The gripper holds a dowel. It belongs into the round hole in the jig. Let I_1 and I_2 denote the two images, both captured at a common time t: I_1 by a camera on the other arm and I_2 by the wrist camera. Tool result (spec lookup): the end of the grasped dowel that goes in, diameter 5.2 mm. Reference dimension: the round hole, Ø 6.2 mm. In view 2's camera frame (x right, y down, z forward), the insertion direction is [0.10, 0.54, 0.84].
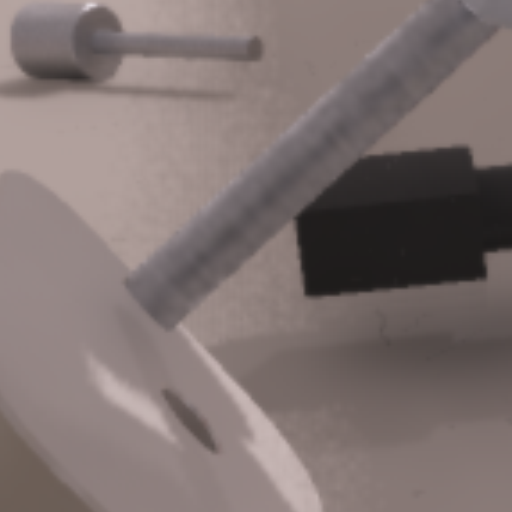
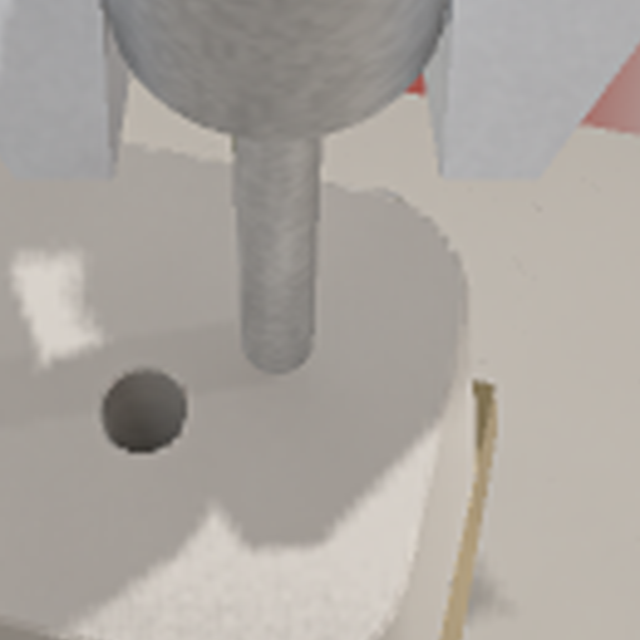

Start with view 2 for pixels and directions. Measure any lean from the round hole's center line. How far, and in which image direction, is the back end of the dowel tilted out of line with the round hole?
5° to the right
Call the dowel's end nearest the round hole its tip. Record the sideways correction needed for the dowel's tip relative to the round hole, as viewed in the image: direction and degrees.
Right, 5°
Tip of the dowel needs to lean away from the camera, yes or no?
No
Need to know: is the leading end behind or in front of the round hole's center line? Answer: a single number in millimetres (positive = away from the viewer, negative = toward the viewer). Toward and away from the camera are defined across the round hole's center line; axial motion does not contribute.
0.8
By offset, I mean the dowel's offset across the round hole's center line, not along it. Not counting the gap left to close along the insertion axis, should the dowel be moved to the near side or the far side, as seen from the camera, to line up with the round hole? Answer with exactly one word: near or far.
near
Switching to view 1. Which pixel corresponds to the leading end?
[146, 306]
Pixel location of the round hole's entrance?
[192, 418]
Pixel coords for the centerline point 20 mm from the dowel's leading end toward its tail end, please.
[340, 127]
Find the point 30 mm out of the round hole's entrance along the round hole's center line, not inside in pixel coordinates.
[506, 154]
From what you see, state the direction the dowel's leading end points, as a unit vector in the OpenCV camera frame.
[-0.75, 0.66, 0.06]
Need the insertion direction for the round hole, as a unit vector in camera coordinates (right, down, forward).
[-0.77, 0.62, 0.15]
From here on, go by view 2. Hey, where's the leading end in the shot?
[277, 339]
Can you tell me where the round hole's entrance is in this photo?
[143, 410]
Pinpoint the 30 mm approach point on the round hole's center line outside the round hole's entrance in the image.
[59, 227]
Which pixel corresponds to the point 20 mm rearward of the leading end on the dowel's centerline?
[277, 220]
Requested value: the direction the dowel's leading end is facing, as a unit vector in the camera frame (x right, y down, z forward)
[0.00, 0.53, 0.85]
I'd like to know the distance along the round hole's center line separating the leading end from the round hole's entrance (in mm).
1.5
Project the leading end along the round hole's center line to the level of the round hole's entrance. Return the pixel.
[279, 347]
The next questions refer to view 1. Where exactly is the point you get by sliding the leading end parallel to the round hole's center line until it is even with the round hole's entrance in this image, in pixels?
[131, 318]
